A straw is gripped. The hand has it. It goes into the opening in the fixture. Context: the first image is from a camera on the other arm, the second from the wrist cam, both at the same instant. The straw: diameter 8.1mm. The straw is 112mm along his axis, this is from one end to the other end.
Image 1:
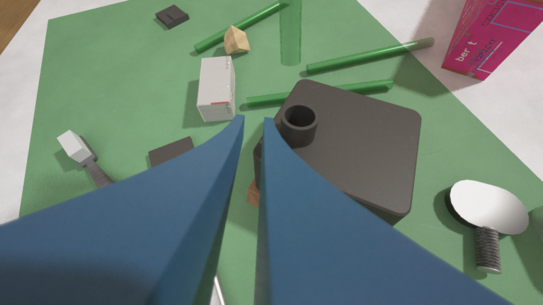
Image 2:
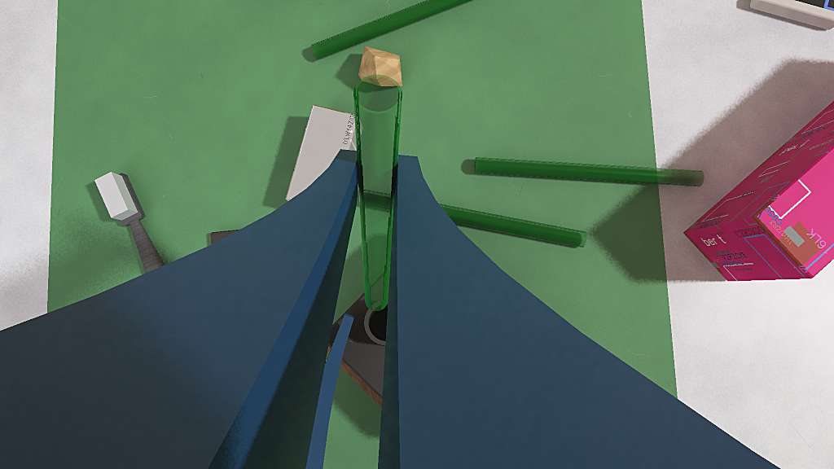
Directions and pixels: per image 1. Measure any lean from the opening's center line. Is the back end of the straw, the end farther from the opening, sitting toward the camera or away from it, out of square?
Away from it

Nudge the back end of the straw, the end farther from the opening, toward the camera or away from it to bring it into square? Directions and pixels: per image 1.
Toward the camera

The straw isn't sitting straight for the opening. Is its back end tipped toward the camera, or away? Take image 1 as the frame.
Away

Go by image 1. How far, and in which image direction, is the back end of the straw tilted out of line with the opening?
5.7° to the left

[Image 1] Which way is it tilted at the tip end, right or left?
right

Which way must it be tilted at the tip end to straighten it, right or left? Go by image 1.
left

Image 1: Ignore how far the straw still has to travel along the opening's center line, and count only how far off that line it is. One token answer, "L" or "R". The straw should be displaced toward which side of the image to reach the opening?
R

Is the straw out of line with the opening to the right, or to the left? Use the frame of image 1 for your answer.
left

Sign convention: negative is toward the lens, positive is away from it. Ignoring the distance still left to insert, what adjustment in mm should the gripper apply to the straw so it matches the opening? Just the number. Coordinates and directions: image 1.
-3.9
